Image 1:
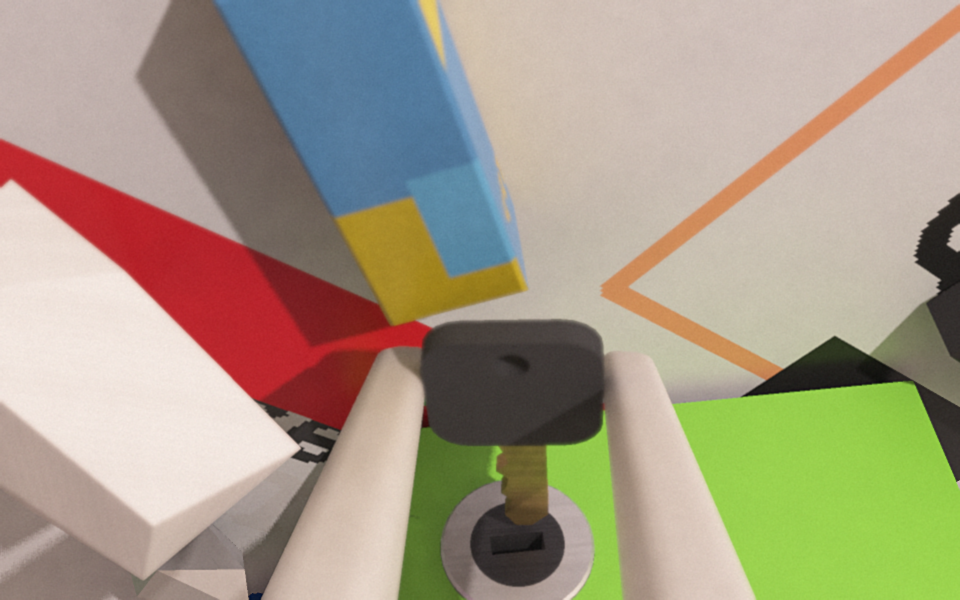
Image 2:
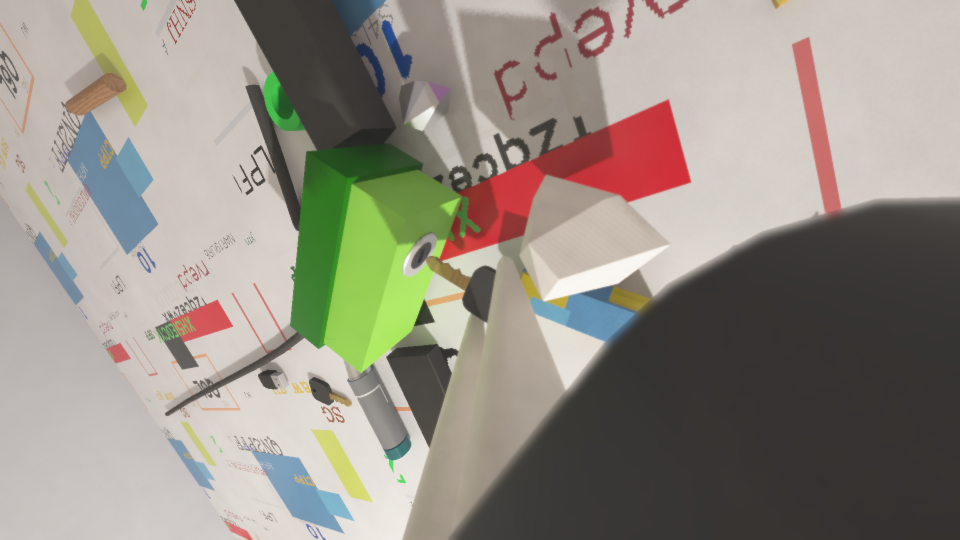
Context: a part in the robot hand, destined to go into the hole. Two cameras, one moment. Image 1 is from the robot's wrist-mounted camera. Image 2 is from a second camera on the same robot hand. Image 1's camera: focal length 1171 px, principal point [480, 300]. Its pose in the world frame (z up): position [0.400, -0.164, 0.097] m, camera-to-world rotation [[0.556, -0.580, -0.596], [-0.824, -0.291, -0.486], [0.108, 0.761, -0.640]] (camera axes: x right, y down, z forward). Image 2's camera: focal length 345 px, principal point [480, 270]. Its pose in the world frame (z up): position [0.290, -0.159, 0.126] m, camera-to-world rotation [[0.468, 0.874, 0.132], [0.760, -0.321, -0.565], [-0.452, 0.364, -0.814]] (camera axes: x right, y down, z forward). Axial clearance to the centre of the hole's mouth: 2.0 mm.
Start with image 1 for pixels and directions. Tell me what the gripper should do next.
Swing the part's rear end 3.2° right, pivoting on its tip. Turn it 8.2° counterclockwise, as seen from its rear end. Move the part 0.08 cm left and 0.27 cm toward the camera. Then slide it straight in.
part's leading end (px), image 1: [524, 517]
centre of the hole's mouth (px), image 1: [517, 543]
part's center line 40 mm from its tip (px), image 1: [509, 332]
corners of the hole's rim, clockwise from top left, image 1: [489, 537], [542, 531], [545, 549], [492, 555]
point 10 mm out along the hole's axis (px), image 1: [518, 504]
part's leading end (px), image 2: [428, 258]
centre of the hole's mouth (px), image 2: [421, 255]
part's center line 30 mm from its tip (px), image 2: [490, 296]
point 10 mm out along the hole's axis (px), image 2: [441, 269]
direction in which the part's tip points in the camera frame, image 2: [-0.83, -0.49, 0.24]
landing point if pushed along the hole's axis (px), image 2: [424, 255]
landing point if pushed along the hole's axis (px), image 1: [524, 525]
